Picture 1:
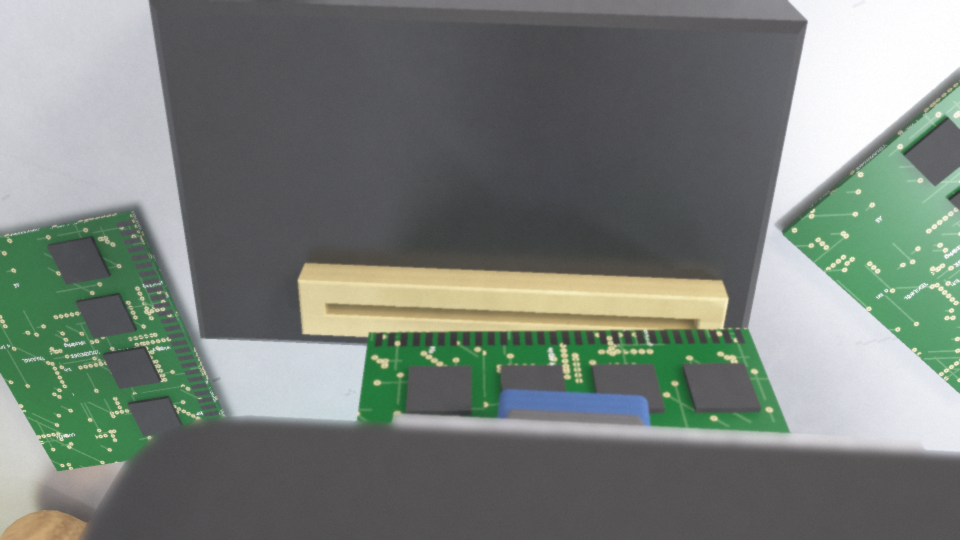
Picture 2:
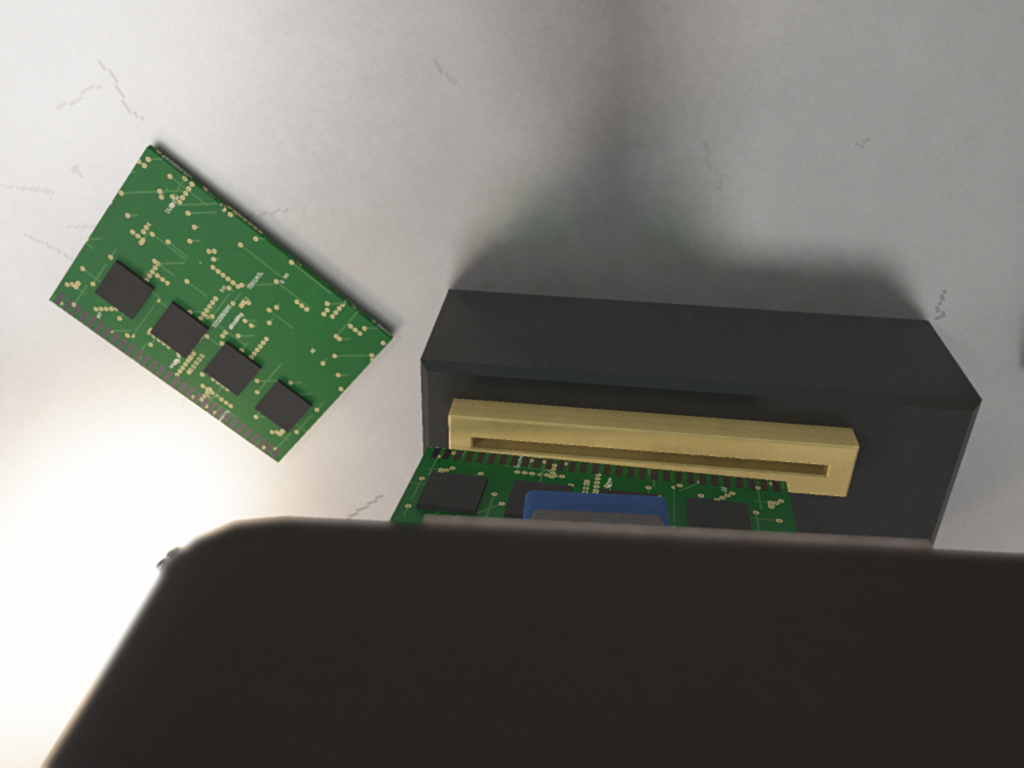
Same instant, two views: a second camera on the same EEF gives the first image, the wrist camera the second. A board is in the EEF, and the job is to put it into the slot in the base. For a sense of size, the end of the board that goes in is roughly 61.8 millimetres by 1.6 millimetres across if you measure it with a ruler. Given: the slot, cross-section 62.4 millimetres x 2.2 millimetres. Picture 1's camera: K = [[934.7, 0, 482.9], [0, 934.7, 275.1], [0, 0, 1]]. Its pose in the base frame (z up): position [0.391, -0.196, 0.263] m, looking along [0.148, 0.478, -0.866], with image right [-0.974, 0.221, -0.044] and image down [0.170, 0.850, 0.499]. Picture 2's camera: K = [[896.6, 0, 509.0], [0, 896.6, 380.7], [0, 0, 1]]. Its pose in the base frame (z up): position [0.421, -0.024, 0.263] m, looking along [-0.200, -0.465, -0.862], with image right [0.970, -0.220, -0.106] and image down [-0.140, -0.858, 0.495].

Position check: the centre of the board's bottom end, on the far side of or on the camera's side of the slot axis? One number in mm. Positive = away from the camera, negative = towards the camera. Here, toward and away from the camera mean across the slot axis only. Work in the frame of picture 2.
-0.7
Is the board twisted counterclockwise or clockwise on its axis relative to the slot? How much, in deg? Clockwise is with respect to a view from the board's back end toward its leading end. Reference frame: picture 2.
counterclockwise, 1°
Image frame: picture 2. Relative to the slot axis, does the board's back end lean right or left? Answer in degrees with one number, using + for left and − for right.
3
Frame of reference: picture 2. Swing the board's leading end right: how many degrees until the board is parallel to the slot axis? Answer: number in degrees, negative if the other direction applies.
-3
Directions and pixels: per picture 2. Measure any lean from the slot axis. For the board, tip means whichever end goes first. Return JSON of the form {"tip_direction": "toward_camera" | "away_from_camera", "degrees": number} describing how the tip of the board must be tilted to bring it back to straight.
{"tip_direction": "toward_camera", "degrees": 5}
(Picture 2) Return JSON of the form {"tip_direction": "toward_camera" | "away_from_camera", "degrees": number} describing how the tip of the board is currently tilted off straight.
{"tip_direction": "away_from_camera", "degrees": 5}
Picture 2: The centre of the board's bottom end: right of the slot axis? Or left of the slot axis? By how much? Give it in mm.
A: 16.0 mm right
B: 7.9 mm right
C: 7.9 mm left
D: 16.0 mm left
C
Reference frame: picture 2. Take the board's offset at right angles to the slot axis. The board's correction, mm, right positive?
7.9 mm
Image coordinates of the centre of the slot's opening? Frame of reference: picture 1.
(510, 317)
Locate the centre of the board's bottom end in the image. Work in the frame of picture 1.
(558, 333)
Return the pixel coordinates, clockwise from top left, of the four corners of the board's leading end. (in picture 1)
(375, 331), (741, 327), (740, 335), (375, 338)
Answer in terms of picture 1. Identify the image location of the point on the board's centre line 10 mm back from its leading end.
(564, 373)
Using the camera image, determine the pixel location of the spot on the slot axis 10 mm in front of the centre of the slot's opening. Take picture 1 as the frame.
(509, 351)
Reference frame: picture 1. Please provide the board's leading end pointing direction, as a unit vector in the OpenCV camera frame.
[-0.02, -0.57, 0.82]
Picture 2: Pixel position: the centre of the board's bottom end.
(601, 466)
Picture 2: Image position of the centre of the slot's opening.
(647, 457)
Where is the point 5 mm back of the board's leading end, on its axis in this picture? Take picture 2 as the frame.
(599, 481)
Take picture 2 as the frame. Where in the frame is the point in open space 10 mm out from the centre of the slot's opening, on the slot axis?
(648, 491)
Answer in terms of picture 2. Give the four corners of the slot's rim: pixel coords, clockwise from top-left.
(474, 438), (826, 465), (823, 476), (474, 448)
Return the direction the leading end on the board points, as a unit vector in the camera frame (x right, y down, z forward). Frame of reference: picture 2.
[0.17, -0.41, 0.89]
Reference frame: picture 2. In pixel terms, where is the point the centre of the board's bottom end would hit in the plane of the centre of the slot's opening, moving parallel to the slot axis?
(601, 453)
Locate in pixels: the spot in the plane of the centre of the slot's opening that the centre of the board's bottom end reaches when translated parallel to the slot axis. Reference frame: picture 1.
(558, 319)
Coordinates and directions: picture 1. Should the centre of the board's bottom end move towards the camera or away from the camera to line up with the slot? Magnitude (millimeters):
towards, 0.4 mm
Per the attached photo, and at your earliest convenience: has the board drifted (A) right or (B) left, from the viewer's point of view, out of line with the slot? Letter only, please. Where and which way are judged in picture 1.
A
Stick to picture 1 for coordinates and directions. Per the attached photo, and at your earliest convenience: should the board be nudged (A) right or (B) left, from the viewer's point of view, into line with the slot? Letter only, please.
B
